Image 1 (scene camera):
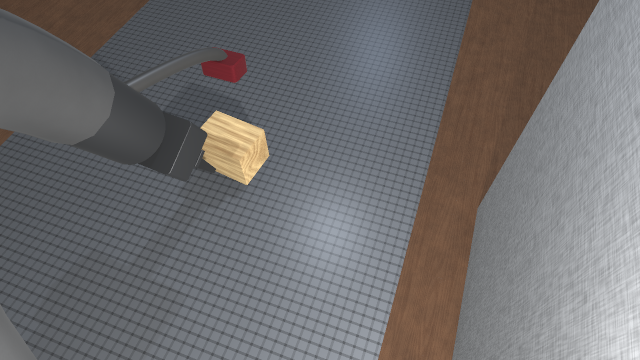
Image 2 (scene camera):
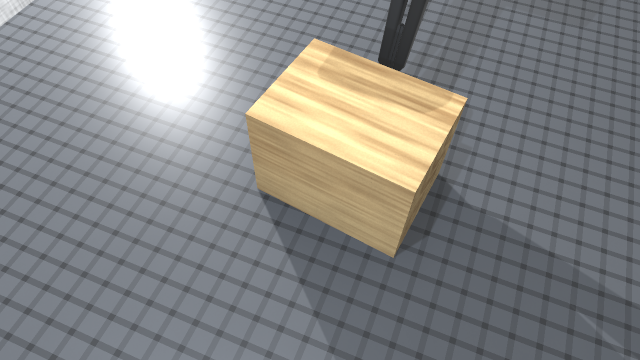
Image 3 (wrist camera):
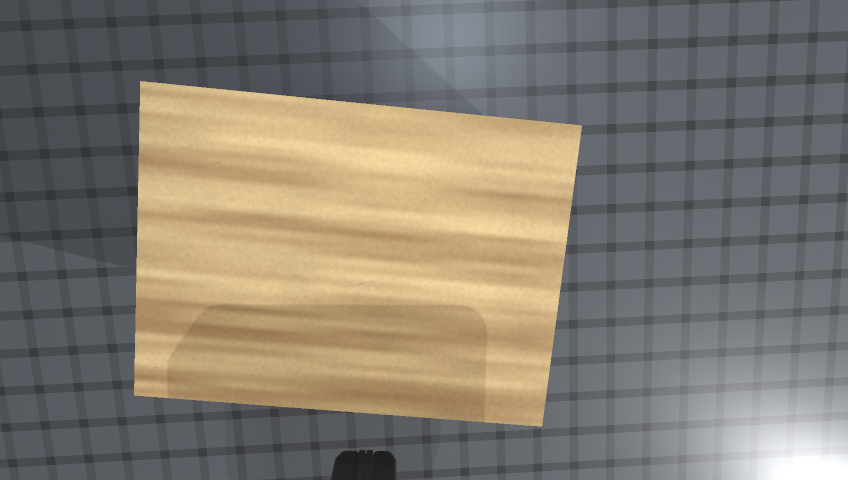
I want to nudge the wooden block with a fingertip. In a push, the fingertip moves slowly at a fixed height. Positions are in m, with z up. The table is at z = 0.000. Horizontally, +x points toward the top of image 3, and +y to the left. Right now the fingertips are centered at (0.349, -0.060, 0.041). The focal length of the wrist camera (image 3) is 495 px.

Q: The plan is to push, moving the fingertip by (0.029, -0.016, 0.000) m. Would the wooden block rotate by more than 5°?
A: Yes

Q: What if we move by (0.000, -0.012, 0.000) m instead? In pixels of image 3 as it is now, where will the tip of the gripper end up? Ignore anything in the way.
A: (415, 457)

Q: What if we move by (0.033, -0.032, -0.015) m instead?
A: (491, 307)

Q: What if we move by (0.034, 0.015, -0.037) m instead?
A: (325, 286)

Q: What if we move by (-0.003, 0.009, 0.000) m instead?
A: (328, 471)

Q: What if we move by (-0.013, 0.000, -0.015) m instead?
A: (373, 471)
